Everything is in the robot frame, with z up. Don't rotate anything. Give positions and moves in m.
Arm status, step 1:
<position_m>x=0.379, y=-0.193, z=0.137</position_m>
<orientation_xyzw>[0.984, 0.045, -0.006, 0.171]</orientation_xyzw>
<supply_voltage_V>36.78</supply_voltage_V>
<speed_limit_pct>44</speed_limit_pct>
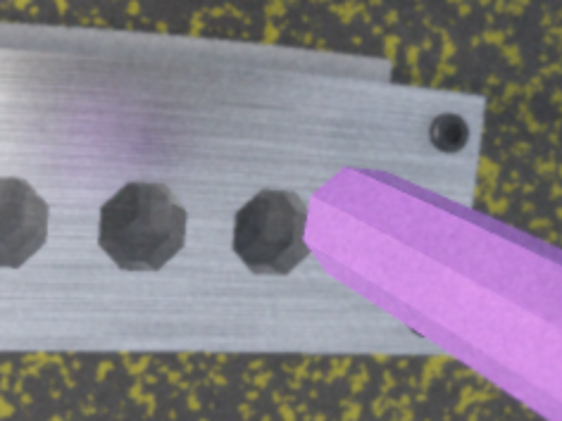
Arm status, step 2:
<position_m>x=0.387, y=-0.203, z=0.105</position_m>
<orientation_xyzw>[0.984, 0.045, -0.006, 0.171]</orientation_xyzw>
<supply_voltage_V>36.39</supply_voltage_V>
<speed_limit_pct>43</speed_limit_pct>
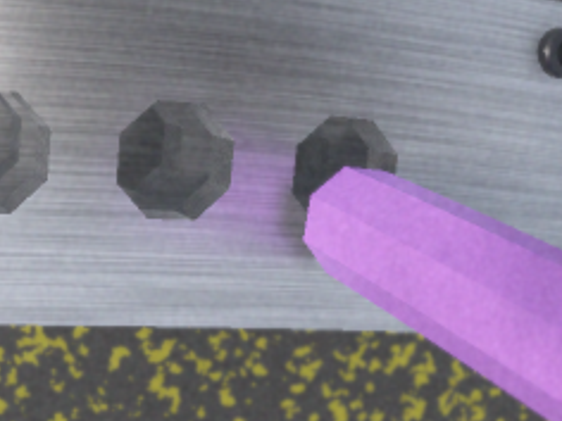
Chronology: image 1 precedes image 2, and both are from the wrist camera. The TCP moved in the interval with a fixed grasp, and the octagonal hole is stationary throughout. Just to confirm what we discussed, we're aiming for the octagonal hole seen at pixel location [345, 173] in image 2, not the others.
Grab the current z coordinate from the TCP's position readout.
0.105
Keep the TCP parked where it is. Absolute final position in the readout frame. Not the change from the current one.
x=0.387, y=-0.203, z=0.105
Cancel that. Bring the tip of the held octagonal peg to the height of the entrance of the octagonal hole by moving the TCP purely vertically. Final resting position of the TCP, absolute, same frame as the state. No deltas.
x=0.387, y=-0.203, z=0.102
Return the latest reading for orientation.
[0.984, 0.045, -0.006, 0.171]
